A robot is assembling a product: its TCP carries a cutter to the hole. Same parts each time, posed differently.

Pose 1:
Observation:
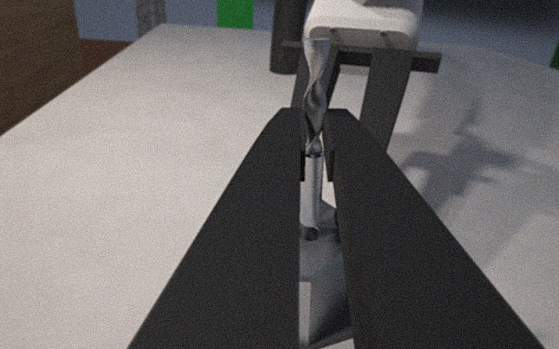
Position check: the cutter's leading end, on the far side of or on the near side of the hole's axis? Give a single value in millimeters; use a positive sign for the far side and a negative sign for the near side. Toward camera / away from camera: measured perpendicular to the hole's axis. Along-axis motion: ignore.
0

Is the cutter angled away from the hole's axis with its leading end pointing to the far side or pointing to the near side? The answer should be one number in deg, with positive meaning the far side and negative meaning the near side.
0

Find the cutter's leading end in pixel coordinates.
[310, 221]

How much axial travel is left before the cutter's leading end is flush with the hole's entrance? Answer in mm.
8 mm

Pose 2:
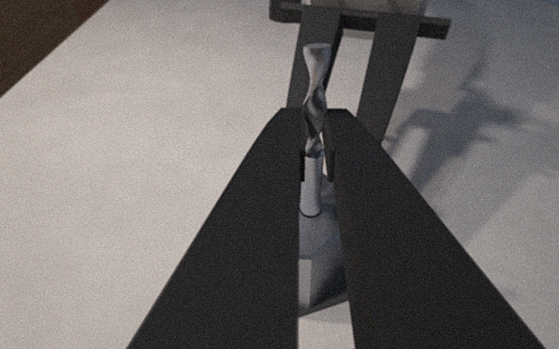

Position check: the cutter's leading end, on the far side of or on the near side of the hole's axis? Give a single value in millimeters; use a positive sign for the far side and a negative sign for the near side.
0

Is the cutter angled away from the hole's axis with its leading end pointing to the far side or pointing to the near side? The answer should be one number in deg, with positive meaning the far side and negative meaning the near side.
0

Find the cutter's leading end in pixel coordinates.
[310, 209]

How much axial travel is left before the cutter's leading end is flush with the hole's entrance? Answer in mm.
0 mm

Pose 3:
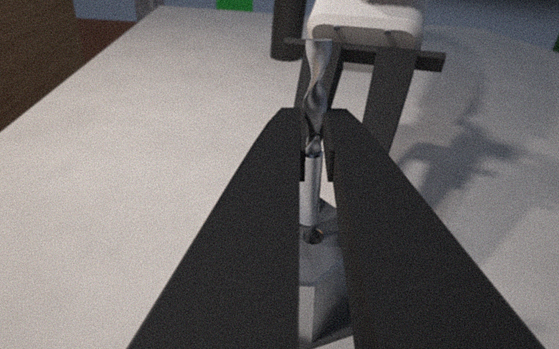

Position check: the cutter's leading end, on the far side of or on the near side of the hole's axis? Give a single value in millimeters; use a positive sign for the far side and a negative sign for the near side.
0

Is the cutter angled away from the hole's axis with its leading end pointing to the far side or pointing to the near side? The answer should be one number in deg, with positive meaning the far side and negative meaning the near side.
-2

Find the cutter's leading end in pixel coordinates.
[307, 219]

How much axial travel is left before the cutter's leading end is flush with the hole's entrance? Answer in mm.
12 mm

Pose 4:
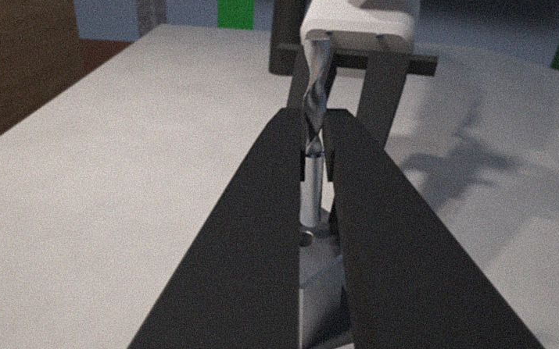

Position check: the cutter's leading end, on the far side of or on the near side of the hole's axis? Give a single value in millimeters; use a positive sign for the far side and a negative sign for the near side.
3

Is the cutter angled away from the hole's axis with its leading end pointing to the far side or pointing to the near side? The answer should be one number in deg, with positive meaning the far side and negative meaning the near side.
0

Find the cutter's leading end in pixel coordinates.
[310, 221]

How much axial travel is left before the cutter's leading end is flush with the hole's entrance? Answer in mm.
9 mm

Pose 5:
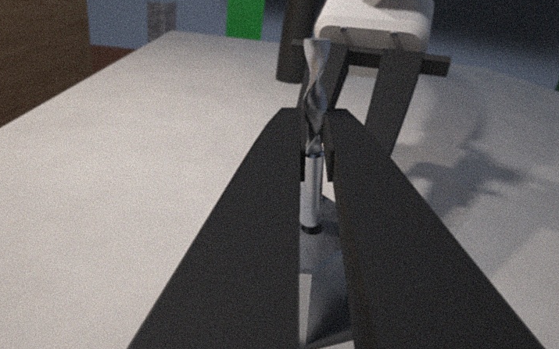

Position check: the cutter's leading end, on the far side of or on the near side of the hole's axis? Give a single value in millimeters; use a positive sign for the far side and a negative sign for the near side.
2

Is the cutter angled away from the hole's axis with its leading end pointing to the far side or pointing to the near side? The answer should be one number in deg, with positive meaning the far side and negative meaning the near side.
3

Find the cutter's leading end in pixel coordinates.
[310, 221]

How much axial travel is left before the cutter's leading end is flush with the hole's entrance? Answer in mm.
2 mm

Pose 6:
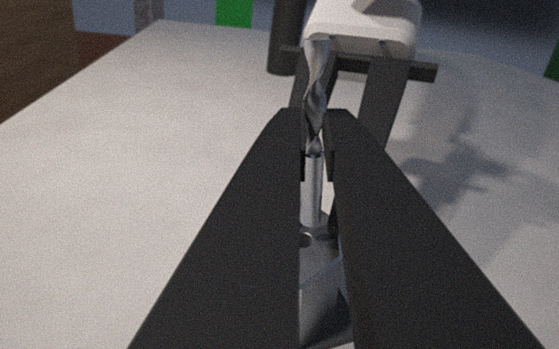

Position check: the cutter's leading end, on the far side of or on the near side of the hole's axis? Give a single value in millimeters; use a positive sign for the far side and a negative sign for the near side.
1

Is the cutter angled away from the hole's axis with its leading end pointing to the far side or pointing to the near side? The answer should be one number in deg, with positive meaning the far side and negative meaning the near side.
0

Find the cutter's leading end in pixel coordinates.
[310, 221]

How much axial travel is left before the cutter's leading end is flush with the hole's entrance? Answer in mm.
12 mm

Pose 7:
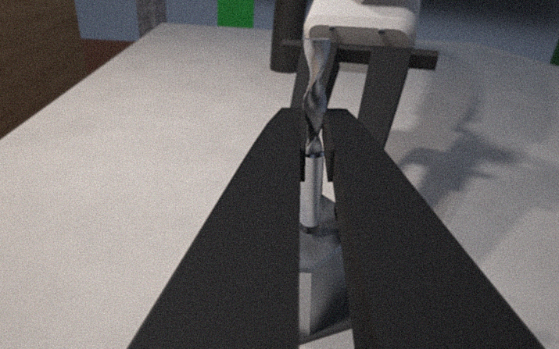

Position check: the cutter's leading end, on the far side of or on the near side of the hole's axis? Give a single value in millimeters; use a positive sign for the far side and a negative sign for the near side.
-5

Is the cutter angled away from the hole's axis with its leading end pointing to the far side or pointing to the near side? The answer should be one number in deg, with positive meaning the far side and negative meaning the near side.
0

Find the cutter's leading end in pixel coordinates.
[310, 221]

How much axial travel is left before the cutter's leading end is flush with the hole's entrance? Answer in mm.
8 mm

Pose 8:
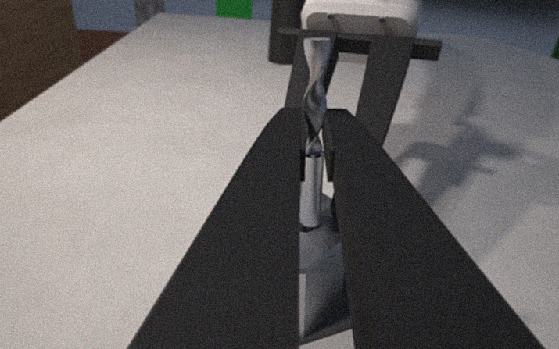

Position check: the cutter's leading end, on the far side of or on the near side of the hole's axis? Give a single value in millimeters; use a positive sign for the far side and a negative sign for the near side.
1

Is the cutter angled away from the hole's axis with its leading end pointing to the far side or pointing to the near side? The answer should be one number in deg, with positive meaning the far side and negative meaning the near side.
-1

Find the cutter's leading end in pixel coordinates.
[310, 221]

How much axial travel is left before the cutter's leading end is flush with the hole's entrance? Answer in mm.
1 mm
